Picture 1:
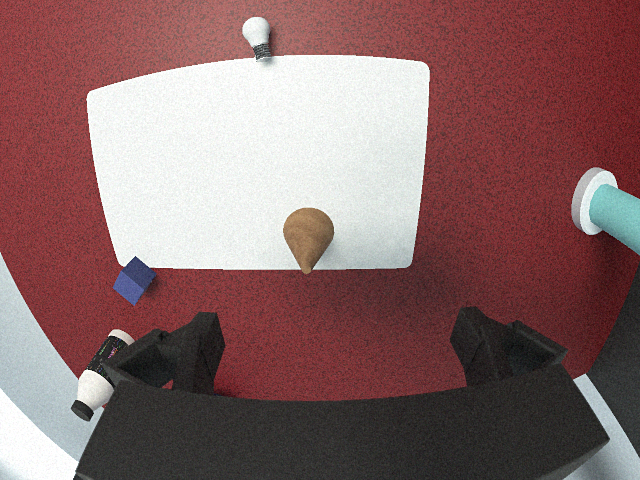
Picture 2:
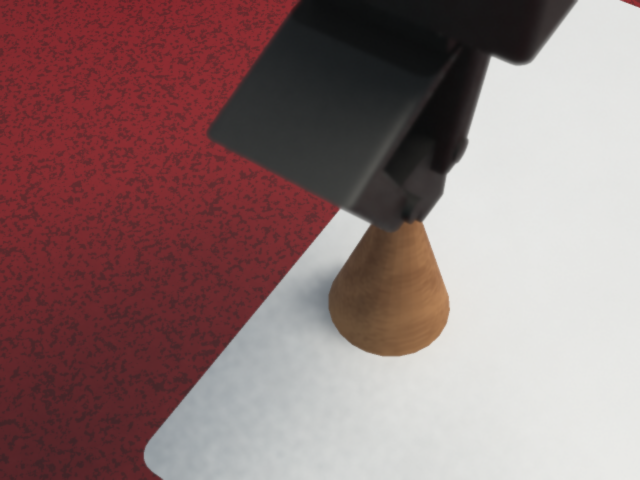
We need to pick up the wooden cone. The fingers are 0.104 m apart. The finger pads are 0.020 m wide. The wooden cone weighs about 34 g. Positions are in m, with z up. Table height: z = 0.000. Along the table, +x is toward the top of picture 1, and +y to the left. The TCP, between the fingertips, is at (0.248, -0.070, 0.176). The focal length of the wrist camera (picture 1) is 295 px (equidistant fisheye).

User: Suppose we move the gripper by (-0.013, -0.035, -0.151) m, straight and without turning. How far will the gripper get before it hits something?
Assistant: About 0.133 m

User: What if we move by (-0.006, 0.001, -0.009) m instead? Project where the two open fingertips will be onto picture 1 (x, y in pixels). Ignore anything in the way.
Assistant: (226, 326) and (443, 321)

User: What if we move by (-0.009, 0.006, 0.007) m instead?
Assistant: (210, 354) and (443, 350)
